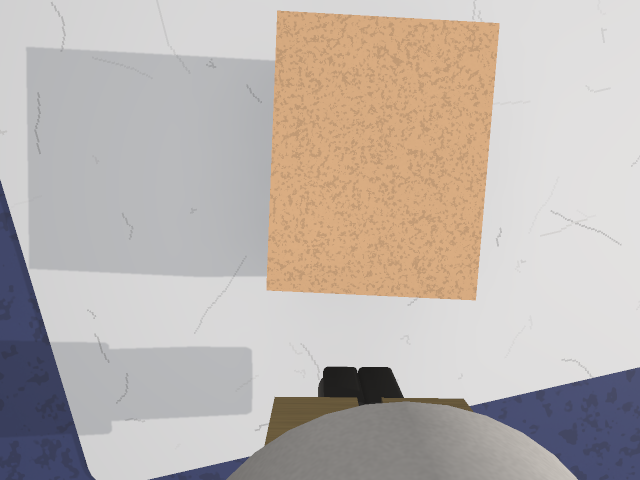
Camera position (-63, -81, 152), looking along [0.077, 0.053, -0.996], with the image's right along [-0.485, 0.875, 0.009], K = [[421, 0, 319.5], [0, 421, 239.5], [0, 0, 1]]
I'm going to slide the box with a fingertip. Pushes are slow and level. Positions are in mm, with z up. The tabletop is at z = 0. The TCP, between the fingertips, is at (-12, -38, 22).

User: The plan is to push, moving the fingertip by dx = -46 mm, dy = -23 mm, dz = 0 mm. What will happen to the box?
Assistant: It slides along with almost no turn.
